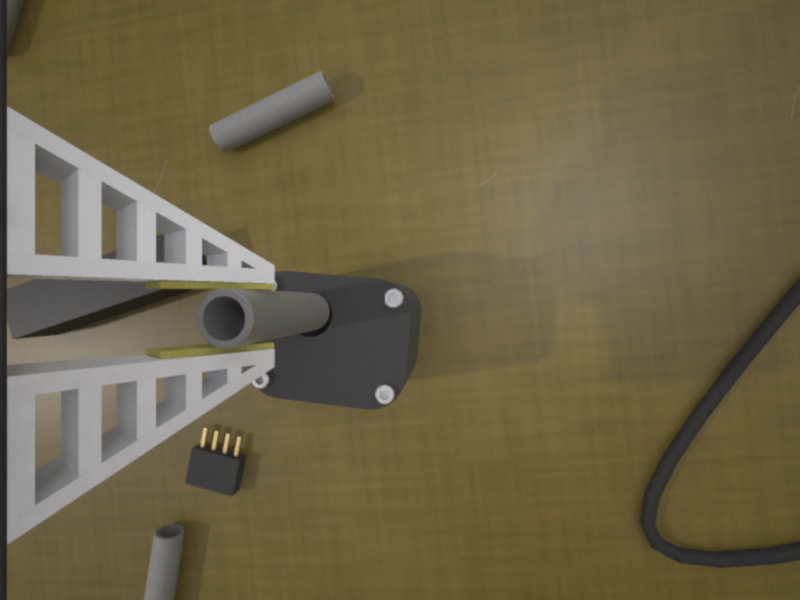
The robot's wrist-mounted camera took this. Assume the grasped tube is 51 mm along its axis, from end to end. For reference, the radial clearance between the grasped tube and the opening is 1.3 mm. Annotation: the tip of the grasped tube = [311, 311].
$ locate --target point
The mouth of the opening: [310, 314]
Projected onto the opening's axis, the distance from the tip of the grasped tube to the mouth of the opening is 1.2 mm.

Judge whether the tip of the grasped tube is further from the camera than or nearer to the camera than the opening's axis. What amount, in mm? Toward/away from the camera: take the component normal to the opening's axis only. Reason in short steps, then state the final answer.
Tip at [311, 311], opening at [310, 314]
Gap along the axis ≈ 1.2 mm
Pushed straight in, it lands at [312, 311]
Its miss has a component of 2.7 px nearer to the camera
Scale that way ≈ 3.12 px/mm
Offset = 2.7 / 3.12 = 0.9 mm
Answer: 0.9 mm nearer
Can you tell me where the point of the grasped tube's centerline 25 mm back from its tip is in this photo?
[278, 314]
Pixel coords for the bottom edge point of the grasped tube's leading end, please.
[313, 330]
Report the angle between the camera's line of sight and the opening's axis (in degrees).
19
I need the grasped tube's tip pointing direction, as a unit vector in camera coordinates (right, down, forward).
[0.12, 0.00, 0.99]
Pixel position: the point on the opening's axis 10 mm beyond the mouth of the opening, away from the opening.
[298, 315]
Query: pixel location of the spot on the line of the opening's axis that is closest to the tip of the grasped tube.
[308, 314]
